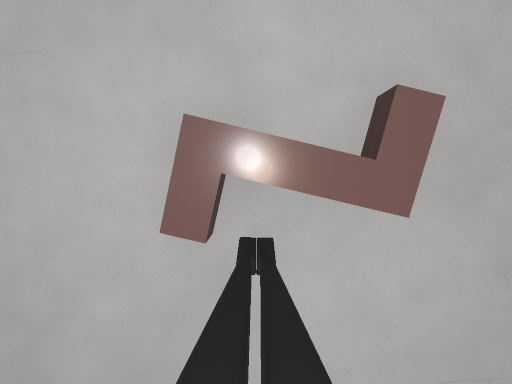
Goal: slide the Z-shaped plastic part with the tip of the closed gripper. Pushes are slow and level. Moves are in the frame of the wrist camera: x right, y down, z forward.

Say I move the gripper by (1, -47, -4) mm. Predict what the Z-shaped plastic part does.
It slides, and turns clockwise by about 15° (seen from above).
